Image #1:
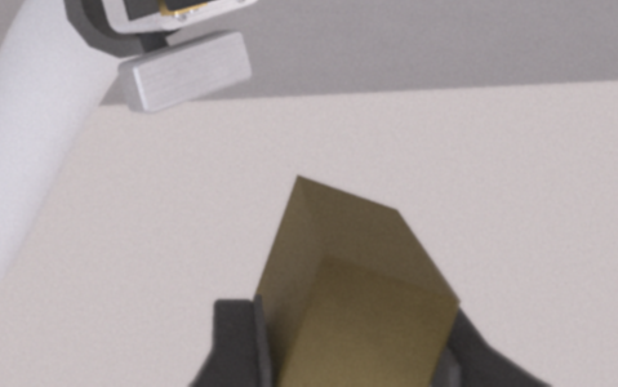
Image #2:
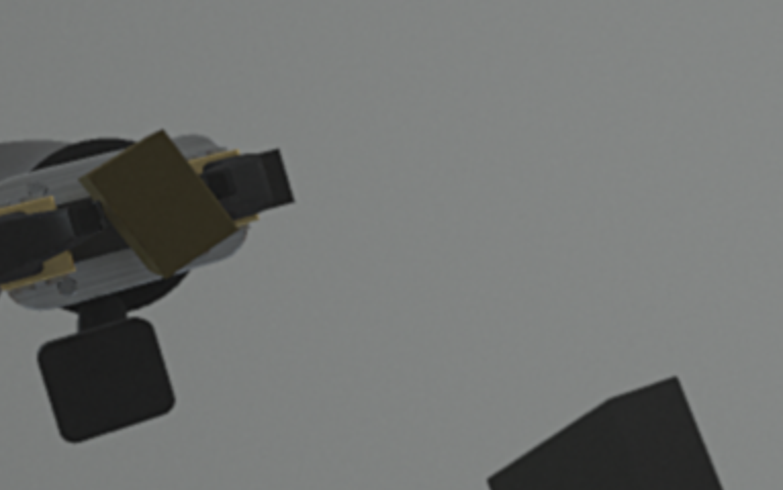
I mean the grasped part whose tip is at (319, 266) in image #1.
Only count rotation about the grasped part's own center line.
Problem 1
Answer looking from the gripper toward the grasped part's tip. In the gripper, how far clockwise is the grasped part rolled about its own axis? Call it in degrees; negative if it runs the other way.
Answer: 19
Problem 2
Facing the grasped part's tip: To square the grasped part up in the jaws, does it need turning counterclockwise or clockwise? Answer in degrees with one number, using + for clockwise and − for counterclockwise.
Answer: 19
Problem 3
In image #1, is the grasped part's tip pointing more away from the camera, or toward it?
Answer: away
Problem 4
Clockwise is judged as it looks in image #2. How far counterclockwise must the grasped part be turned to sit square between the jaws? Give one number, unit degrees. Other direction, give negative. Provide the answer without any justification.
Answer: -19
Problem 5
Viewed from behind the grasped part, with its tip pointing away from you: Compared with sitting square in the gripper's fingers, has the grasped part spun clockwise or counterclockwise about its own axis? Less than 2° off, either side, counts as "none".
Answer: clockwise
